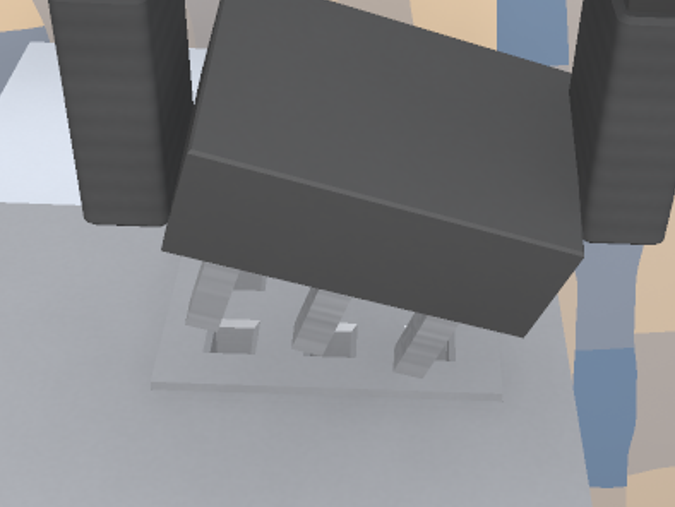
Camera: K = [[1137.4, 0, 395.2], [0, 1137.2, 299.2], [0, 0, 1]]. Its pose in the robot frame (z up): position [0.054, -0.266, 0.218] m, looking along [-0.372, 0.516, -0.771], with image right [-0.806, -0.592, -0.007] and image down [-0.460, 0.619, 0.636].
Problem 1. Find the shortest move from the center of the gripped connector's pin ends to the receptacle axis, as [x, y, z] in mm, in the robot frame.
[-1.7, -1.1, -7.6]
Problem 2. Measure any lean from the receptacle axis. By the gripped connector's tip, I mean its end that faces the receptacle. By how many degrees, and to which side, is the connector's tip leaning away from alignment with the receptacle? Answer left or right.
16 degrees, left
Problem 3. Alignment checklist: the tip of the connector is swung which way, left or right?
left
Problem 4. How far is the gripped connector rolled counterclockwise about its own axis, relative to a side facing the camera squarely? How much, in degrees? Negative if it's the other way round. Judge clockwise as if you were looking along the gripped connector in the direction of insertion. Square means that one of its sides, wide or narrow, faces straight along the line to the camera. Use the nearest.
+14
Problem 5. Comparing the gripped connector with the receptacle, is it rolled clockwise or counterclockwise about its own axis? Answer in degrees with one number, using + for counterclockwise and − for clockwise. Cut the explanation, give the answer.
0
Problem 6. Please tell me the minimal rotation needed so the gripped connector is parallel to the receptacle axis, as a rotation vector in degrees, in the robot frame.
[11, 8, 16]
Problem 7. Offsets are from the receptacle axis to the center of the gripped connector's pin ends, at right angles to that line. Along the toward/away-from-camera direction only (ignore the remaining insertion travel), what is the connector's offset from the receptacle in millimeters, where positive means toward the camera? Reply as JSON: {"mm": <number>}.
{"mm": 7}
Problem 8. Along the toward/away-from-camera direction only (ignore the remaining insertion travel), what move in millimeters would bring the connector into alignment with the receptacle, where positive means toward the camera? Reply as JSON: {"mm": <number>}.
{"mm": -7}
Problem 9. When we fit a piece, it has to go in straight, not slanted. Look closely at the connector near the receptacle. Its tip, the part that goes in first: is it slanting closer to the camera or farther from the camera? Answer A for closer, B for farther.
B
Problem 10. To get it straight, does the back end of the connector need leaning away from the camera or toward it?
Away from the camera
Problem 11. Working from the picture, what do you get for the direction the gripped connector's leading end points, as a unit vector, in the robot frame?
[-0.29, 0.93, -0.23]
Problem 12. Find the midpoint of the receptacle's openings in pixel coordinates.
(333, 307)
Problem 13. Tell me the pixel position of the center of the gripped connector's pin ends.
(313, 297)
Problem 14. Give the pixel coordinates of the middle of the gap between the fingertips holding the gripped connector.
(377, 182)
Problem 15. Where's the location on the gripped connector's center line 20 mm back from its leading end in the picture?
(364, 187)
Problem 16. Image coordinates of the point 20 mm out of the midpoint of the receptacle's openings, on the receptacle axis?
(334, 174)
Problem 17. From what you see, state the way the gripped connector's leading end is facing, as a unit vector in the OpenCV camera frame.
[-0.32, 0.56, 0.76]
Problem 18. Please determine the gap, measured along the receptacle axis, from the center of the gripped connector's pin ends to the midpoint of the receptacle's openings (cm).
0.8
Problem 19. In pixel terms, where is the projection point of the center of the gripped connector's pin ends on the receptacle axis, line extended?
(333, 258)
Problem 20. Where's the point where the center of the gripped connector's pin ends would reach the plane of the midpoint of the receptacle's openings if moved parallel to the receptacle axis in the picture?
(313, 347)
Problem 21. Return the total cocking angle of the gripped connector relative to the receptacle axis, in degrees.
21
